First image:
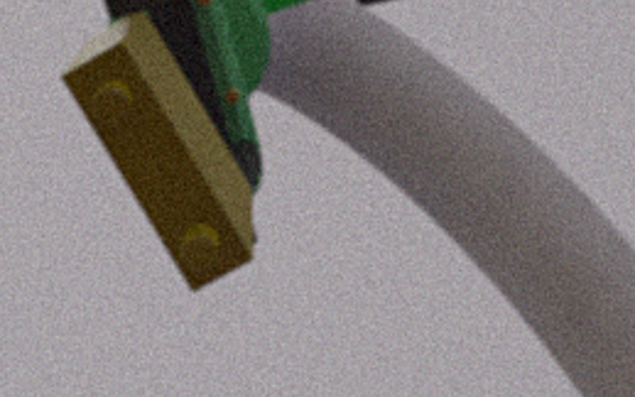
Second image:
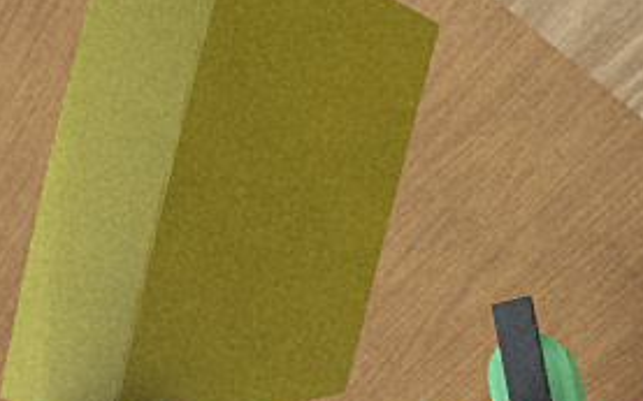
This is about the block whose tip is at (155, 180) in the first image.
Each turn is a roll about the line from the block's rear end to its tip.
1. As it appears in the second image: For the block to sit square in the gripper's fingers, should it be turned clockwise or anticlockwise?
Anticlockwise
